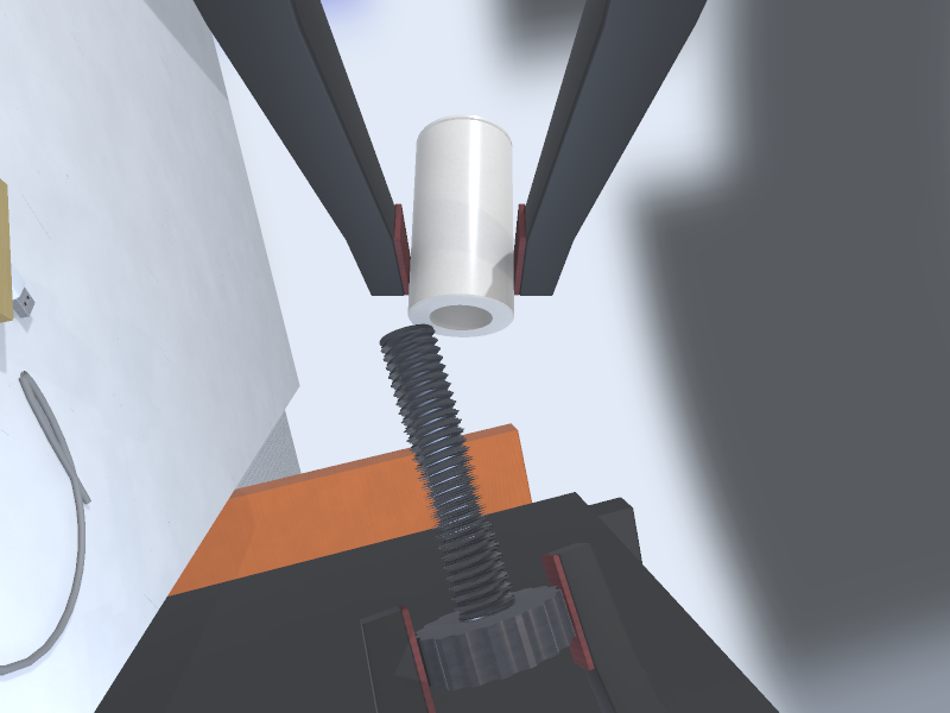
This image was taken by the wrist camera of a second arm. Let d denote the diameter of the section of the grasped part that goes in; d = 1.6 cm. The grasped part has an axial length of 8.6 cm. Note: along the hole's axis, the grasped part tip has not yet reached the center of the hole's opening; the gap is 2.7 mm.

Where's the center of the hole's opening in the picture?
(461, 318)
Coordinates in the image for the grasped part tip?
(406, 334)
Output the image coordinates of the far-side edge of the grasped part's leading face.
(406, 341)
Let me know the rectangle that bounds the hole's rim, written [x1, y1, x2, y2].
[429, 305, 492, 330]
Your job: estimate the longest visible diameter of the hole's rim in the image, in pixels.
63
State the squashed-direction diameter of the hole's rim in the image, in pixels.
25
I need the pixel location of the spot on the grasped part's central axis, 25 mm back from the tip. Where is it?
(431, 421)
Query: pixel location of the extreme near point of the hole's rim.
(462, 305)
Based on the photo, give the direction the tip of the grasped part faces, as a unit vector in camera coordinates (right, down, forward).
[-0.29, -0.93, 0.20]
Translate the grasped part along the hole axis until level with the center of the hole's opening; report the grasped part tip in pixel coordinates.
(406, 325)
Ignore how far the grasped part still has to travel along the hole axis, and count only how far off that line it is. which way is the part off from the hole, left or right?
left
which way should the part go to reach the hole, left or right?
right
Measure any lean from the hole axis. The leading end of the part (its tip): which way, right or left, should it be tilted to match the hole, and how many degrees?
Right, 18°
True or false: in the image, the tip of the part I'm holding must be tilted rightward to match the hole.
True
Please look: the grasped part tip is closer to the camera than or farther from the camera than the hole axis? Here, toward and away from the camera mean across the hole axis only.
farther
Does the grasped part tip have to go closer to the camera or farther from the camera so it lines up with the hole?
closer
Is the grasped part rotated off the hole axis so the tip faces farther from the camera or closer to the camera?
closer
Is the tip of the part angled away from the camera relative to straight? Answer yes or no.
no
